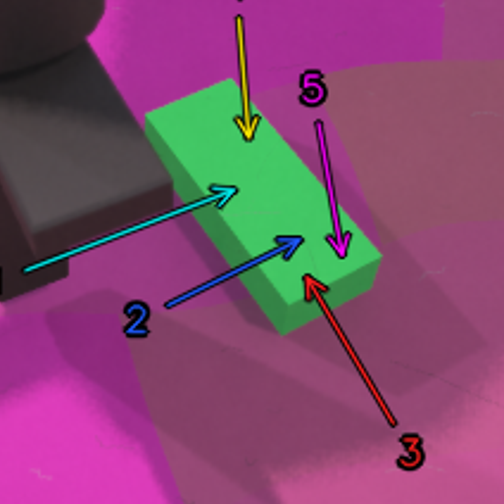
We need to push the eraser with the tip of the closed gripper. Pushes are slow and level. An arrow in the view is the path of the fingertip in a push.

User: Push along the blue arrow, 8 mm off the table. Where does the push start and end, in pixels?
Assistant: From (167, 305) to (299, 239)

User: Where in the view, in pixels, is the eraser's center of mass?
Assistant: (254, 198)

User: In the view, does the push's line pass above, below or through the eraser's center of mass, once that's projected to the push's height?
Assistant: Below it

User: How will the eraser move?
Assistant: It slides, and turns counterclockwise by about 35° (seen from above).
